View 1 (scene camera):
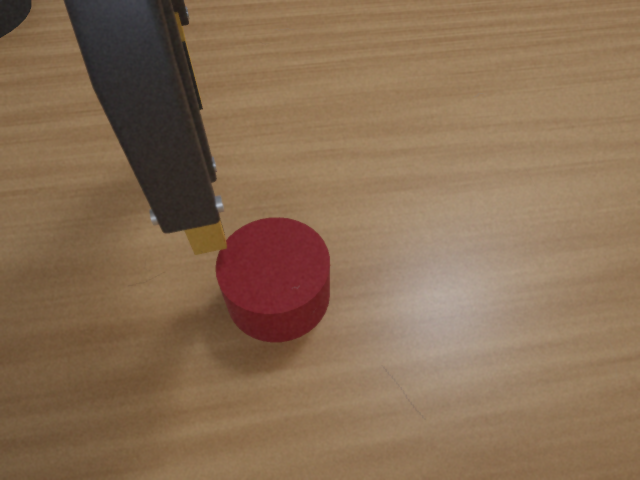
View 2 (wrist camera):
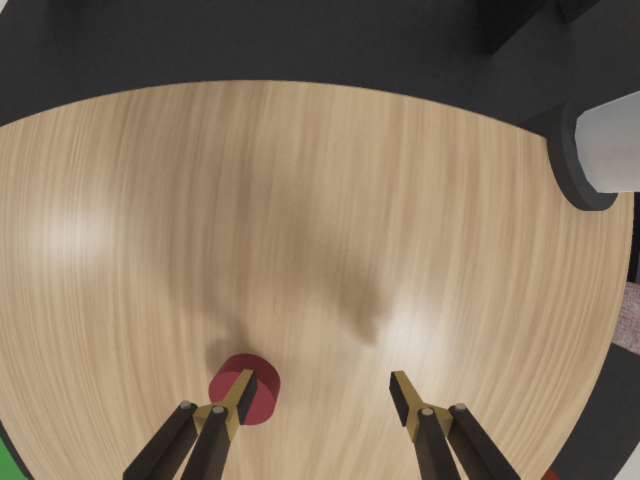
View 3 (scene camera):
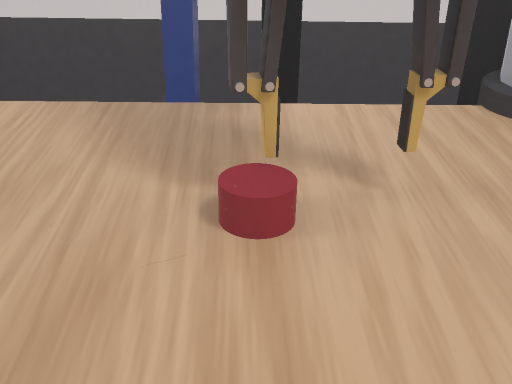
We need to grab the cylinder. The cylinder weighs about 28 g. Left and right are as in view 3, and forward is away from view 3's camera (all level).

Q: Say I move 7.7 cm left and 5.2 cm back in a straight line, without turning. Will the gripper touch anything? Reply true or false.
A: false
